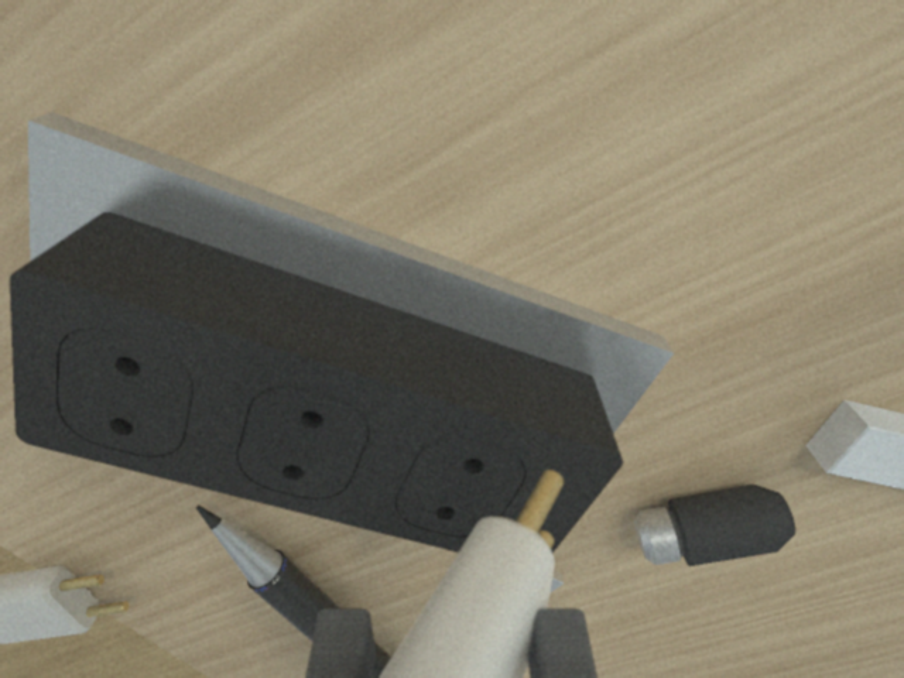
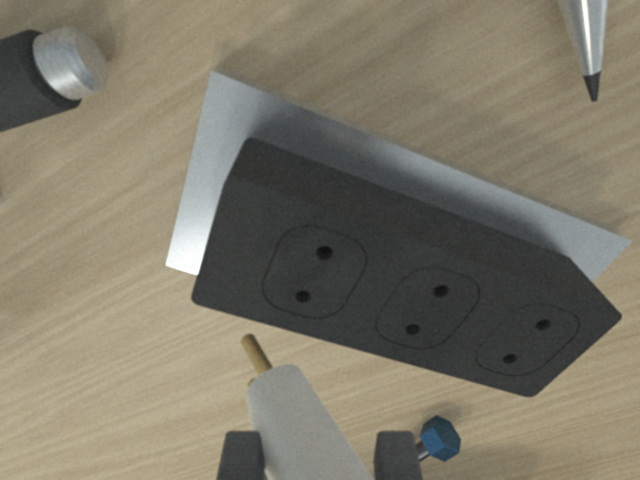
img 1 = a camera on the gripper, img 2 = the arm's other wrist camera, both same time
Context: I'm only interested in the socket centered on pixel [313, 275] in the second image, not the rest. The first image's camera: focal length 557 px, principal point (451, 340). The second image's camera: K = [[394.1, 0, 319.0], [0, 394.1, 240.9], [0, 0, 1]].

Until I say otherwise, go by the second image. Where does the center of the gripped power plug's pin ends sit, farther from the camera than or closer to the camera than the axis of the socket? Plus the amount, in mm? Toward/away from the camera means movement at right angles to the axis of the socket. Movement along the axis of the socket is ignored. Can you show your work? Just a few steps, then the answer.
The second image: tip at (250, 361), socket at (313, 275)
The first image: tip at (549, 508), socket at (459, 490)
Let g be the gap along the axis, d the offset away from the second image's camera, and s the offset to the right in the second image
s ≈ -16.5 mm
In the second image it looks 26.0 mm out along the axis: 0.62 g + 0.78 d + 0.08 s = 26.0
In the first image it looks 3.9 mm out along the axis: 0.75 g - 0.66 d - 0.1 s = 3.9
Solving: g = 19.9 mm, d = 19.2 mm
Answer: Farther, 19.2 mm
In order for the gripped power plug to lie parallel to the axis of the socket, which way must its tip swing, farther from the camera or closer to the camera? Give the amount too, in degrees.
Closer, 6°
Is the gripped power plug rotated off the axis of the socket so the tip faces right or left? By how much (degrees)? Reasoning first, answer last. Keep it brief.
Tip at (250, 361)
30 mm back along its center line: (295, 444)
If it were straight, that would be at (231, 462)
The difference has a component of 61.3 px right
At about 4.16 px/mm, that's 61.3 / 4.16 = 14.7 mm
Its rear end leans asin(14.7 / 30) = 29° that way, so its tip points left
Answer: Left, 29°
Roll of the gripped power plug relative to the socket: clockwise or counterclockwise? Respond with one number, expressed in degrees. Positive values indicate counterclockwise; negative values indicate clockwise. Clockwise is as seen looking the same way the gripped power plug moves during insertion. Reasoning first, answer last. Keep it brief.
Across its tip, its midline runs from (243, 363) to (256, 358)
Matched to the socket, that would run from (243, 361) to (256, 360)
So it's rolled about 22° counterclockwise
Answer: 22
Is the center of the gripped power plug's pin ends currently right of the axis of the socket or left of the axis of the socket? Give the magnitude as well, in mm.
Left, 16.5 mm
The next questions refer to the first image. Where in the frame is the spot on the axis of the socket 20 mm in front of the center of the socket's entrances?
(460, 557)
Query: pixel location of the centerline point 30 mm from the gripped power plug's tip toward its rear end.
(485, 629)
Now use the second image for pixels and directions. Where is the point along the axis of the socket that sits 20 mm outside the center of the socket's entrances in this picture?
(312, 320)
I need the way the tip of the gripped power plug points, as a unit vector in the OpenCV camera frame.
[-0.50, -0.46, 0.74]
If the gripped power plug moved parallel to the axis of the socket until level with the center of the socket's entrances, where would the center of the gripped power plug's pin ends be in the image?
(258, 314)
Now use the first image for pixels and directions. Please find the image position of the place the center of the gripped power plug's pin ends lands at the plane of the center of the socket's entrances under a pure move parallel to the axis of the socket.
(537, 442)
